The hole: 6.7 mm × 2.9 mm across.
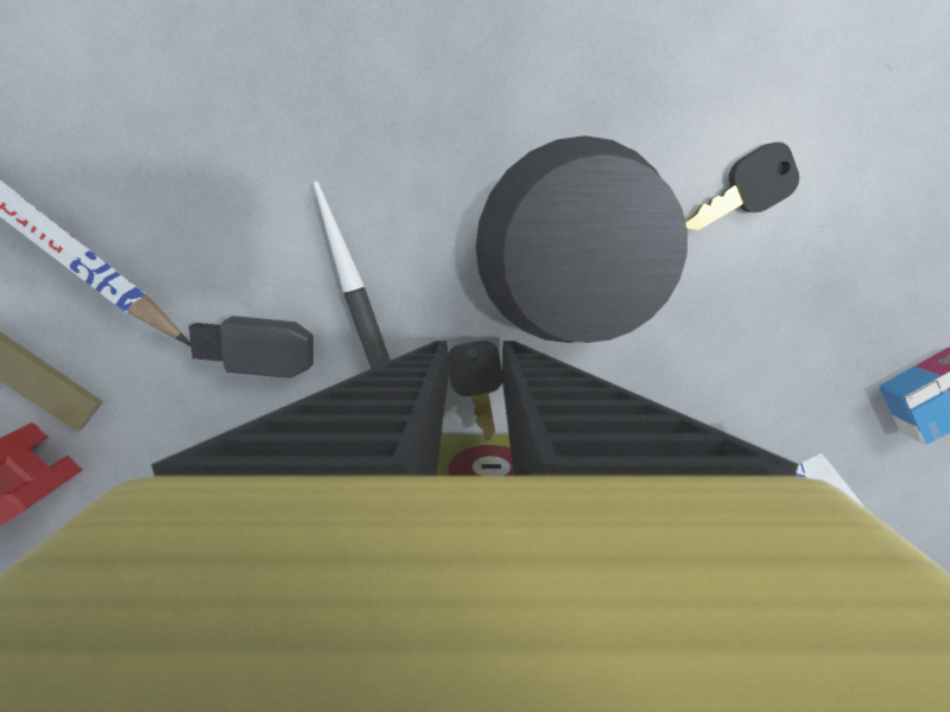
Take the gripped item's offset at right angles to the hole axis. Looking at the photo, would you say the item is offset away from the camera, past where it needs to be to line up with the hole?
Yes

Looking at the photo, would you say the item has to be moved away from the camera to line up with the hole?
No

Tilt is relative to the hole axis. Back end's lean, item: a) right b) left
b

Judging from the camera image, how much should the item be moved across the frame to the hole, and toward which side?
1.4 mm toward the right

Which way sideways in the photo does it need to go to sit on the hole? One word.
right
